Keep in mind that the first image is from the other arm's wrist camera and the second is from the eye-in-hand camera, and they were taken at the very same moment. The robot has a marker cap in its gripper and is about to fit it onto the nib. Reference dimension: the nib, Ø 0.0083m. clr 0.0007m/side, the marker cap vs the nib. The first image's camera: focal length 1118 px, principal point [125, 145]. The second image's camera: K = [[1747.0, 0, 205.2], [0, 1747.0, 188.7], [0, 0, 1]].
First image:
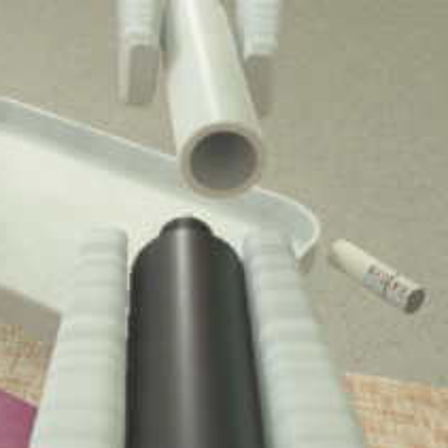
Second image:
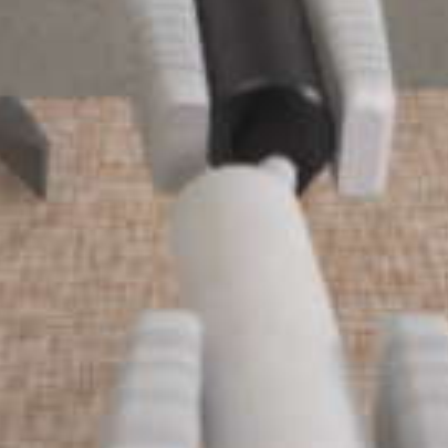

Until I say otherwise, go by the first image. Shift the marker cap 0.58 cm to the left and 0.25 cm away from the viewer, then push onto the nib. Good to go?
Not yet. Tilt the marker cap's back end 3 deg to the right, pivoting on its leading end. Then make that move, and slide it straight on.
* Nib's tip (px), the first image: [185, 219]
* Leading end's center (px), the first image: [223, 161]
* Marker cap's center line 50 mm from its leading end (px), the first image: [193, 28]
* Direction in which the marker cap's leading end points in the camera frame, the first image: [0.03, 0.47, -0.88]
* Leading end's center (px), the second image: [233, 224]
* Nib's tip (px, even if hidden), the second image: [279, 200]
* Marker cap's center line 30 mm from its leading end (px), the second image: [278, 407]
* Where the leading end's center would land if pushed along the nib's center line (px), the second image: [227, 171]
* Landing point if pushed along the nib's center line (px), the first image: [227, 200]
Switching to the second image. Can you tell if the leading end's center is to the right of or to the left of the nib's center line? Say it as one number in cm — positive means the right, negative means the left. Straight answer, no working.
-0.48
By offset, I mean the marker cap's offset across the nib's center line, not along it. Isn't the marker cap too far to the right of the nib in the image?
No
